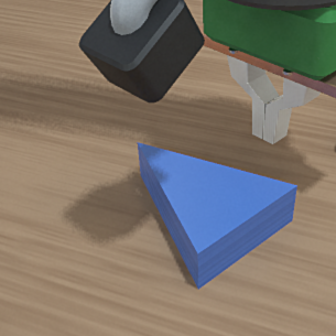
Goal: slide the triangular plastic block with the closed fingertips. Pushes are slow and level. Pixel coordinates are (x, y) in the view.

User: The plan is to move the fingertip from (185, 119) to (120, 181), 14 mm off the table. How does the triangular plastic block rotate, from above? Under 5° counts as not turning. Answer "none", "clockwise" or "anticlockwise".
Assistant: anticlockwise
